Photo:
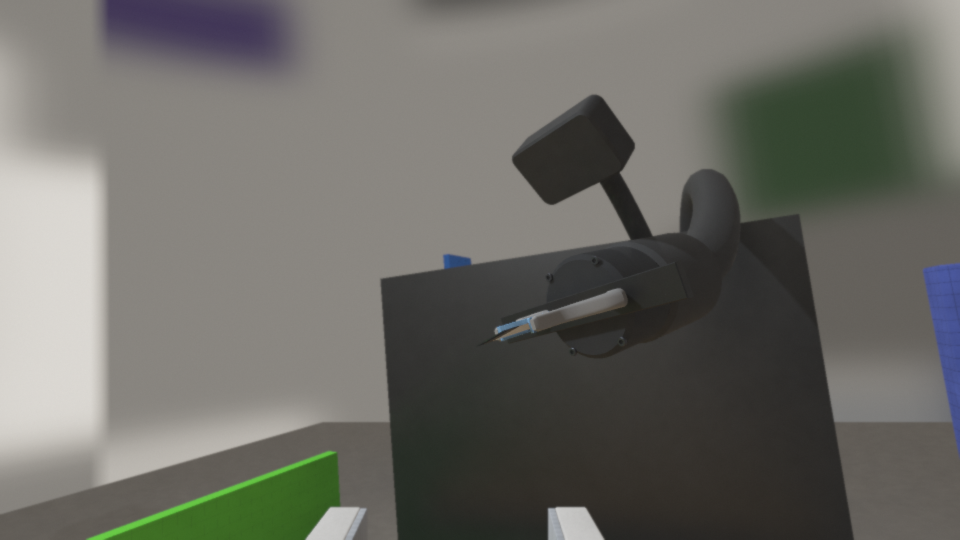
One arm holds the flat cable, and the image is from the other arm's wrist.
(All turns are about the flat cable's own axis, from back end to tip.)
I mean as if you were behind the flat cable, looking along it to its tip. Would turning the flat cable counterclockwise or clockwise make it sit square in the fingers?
counterclockwise

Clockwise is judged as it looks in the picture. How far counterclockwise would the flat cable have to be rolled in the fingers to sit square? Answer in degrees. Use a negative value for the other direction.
-8.9

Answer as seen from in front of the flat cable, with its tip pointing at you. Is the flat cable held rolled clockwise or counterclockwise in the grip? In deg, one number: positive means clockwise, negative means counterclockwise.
-8.9

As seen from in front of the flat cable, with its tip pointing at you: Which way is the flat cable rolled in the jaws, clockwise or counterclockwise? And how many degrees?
8.9 degrees counterclockwise
